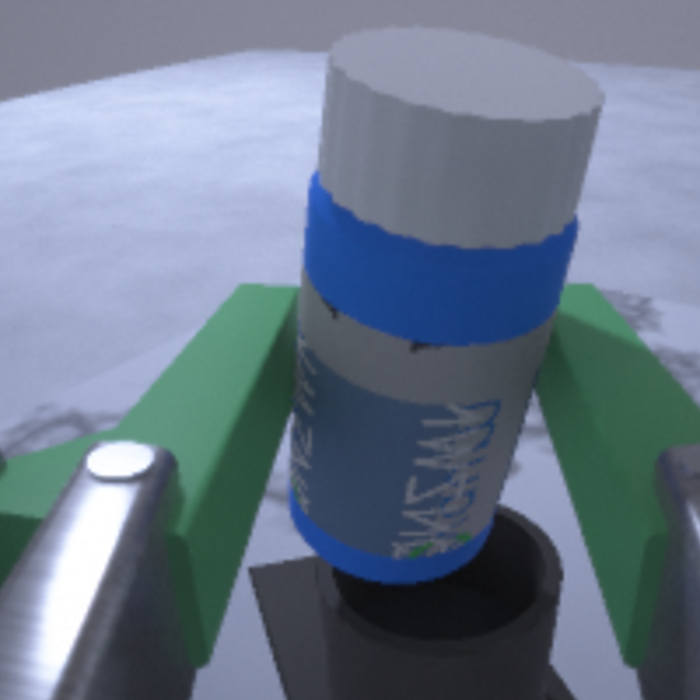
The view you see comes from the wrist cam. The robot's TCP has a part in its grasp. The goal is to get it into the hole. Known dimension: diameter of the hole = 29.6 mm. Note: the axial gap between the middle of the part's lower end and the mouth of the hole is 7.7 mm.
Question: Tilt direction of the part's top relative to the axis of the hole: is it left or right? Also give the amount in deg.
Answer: Right, 8°
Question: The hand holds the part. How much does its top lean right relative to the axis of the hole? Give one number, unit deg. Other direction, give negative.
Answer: 8
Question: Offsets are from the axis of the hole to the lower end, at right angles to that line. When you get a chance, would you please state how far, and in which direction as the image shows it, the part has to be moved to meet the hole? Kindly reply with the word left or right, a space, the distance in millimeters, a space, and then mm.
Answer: right 6.9 mm
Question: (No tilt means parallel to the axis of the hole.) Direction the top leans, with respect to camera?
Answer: Toward the camera.
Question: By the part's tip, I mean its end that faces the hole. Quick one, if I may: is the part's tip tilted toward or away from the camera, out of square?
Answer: Away
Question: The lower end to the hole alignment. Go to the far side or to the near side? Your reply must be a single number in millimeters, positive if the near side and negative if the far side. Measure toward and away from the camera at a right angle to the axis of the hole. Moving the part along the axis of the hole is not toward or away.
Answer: 3.0
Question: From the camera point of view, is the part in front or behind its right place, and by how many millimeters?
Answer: Behind, 3.0 mm
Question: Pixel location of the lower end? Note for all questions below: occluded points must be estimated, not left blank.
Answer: [389, 509]
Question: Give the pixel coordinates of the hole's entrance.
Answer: [439, 564]
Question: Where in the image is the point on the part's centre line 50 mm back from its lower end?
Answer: [448, 182]
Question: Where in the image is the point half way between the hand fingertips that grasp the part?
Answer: [416, 331]
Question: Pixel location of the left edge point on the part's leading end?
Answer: [302, 500]
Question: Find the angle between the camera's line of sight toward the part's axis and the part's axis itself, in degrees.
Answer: 40°
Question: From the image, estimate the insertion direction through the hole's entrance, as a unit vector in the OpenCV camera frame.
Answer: [0.00, 0.96, 0.27]
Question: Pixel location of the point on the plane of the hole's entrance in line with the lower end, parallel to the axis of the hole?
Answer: [390, 550]
